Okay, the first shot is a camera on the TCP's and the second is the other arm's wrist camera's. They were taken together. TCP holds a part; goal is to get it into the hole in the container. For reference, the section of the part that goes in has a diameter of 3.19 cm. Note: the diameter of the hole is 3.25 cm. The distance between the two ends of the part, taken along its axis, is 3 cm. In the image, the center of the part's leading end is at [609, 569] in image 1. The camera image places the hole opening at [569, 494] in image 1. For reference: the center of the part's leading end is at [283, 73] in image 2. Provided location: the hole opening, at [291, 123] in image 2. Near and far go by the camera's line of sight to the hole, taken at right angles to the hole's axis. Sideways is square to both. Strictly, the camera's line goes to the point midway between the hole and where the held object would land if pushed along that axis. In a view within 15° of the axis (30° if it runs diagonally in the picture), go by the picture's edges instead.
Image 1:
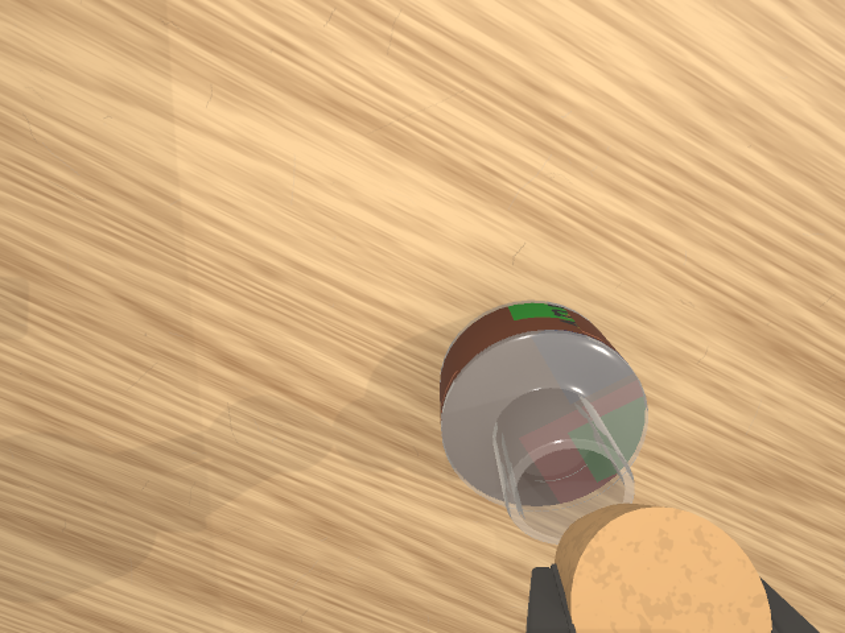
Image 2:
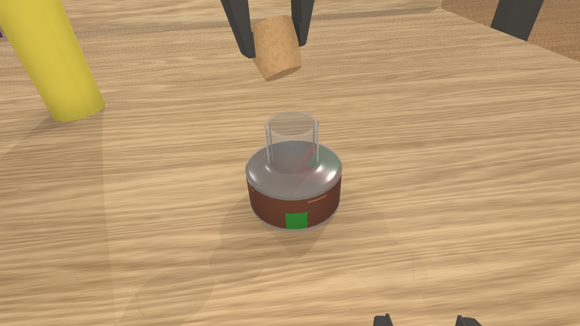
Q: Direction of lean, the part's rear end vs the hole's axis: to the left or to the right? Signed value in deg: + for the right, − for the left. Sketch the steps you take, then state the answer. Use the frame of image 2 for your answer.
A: Leading end at [283, 73]
30 mm back along its center line: [267, 28]
If it were straight, that would be at [280, 24]
The difference has a component of 14.4 px to the left
At about 1.61 px/mm, that's 14.4 / 1.61 = 8.9 mm
Its rear end leans asin(8.9 / 30) = 17° that way, so its leading end points to the right
So: -17
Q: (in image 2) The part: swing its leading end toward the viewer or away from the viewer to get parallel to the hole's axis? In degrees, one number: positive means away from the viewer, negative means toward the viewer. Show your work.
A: If it were straight, the part would be seen about 69° from end-on
It's seen about 99° from end-on
Its rear end leans 99 - 69 = 30° away from the viewer, so its leading end points toward the viewer
So: 30
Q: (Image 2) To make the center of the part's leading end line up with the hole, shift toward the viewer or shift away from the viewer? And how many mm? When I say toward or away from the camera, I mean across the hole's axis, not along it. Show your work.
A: Image 2: leading end at [283, 73], hole at [291, 123]
Image 1: leading end at [609, 569], hole at [569, 494]
Let g be the gap along the axis, d the offset away from image 2's camera, and s the offset to the right in image 2
s ≈ -3.8 mm
In image 2 it looks 32.2 mm out along the axis: 0.87 g + 0.5 d = 32.2
In image 1 it looks 17.6 mm out along the axis: 0.66 g - 0.44 d + 0.61 s = 17.6
Solving: g = 33.8 mm, d = 5.5 mm
So: toward, 5.5 mm
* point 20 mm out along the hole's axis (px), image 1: [589, 546]
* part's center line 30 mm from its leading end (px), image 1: [669, 611]
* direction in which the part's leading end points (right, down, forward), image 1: [0.02, 0.25, 0.97]
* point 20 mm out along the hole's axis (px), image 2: [290, 96]
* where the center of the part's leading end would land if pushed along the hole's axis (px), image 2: [286, 119]
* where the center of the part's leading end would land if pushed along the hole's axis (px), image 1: [571, 475]
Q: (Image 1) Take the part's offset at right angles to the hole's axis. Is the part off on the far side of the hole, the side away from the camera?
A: No
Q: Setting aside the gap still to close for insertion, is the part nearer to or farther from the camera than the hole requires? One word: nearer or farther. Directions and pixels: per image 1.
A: nearer
